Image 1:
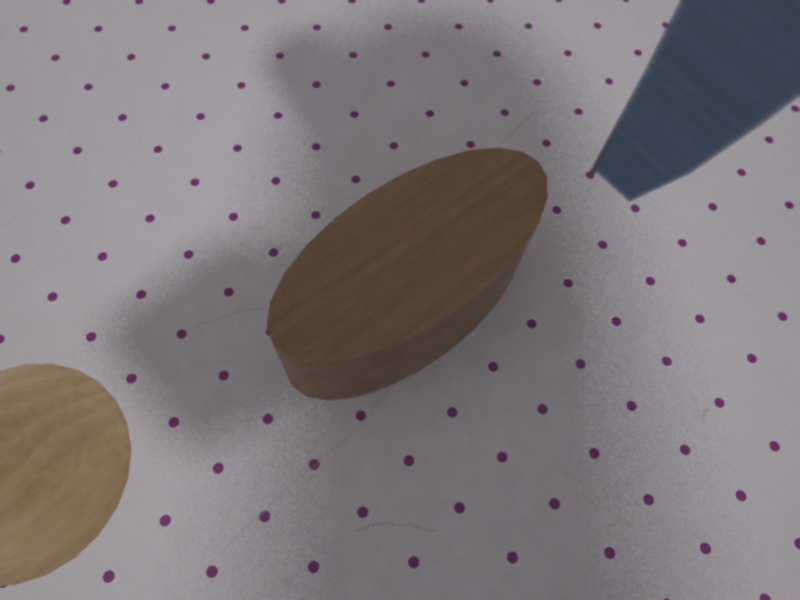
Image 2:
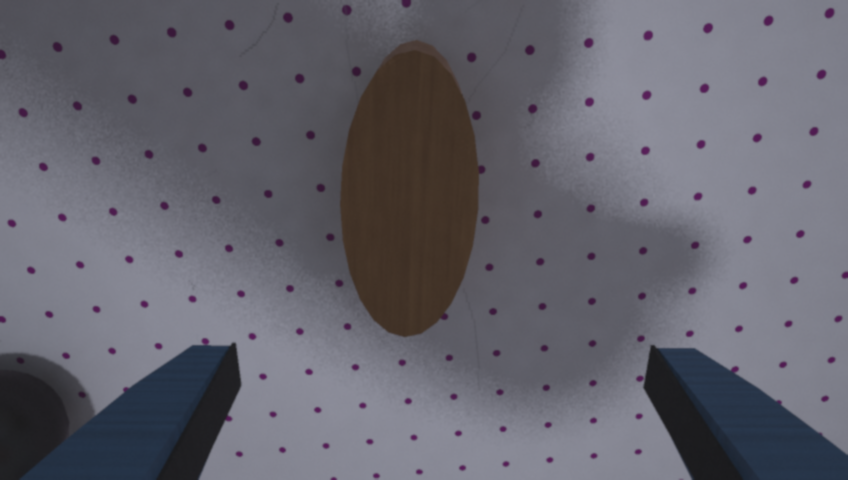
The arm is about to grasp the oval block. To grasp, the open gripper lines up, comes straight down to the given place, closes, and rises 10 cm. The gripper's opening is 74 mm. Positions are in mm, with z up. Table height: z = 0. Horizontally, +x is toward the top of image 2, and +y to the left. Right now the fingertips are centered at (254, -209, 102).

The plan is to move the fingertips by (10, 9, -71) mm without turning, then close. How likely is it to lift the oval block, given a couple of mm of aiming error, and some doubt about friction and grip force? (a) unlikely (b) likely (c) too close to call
b

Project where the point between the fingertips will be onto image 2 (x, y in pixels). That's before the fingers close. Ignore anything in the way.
(405, 193)

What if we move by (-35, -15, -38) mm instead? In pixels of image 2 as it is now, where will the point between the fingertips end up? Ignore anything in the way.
(493, 394)

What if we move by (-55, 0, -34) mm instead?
(436, 462)

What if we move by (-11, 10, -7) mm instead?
(389, 390)

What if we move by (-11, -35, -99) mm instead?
(535, 225)
